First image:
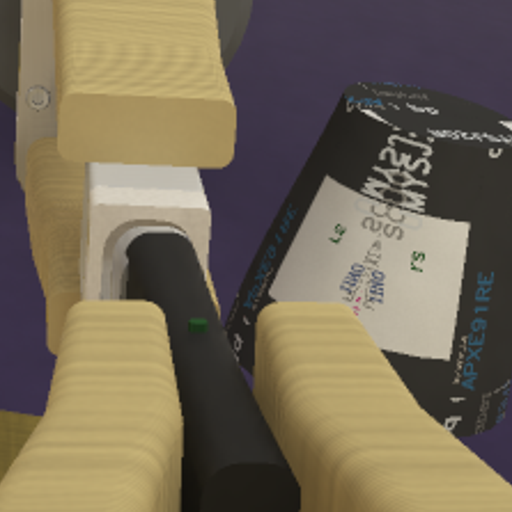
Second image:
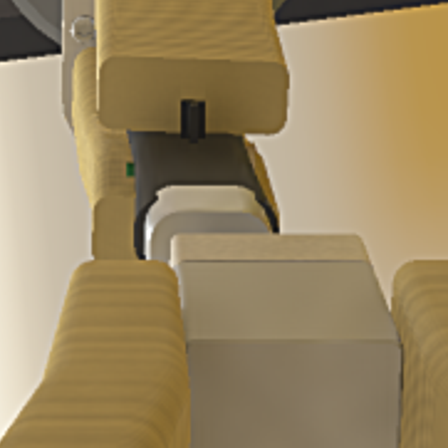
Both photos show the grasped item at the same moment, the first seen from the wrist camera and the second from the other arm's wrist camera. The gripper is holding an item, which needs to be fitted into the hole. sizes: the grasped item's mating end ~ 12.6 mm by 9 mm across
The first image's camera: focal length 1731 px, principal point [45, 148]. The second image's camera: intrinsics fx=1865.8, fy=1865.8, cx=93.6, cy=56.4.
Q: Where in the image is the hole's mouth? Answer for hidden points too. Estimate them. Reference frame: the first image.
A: [146, 276]
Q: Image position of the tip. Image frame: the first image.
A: [151, 277]
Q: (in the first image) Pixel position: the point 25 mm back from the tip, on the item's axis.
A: [183, 368]
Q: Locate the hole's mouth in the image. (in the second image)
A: [265, 305]
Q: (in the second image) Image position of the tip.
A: [210, 252]
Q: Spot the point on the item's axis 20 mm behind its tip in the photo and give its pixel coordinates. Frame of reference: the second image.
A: [198, 197]
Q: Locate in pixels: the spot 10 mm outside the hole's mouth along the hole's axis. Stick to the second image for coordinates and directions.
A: [256, 265]
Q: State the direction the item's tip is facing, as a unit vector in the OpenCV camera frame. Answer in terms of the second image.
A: [0.00, 0.20, -0.98]
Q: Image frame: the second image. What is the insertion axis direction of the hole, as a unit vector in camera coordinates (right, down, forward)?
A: [0.00, 0.26, -0.96]
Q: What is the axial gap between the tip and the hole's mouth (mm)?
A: 12 mm
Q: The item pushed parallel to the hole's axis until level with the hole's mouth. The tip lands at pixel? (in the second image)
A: [217, 299]
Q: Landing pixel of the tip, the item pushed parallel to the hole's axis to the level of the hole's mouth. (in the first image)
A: [144, 241]
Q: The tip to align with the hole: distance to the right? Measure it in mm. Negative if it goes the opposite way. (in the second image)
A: 4
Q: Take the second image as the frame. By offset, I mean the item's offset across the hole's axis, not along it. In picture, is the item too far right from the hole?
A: No
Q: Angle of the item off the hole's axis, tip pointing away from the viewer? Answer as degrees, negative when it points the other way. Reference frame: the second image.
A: -4
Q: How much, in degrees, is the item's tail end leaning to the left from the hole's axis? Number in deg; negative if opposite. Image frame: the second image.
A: 1
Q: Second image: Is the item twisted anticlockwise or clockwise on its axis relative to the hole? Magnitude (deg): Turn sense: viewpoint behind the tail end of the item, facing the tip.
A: 0 degrees
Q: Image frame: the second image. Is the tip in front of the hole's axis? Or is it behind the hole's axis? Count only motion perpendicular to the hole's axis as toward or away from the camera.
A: in front
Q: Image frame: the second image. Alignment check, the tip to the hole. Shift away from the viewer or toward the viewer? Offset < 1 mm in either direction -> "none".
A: away
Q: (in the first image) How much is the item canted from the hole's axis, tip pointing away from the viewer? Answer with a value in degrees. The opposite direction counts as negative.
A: -1
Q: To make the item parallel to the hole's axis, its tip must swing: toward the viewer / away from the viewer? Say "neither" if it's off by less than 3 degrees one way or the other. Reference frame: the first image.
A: neither
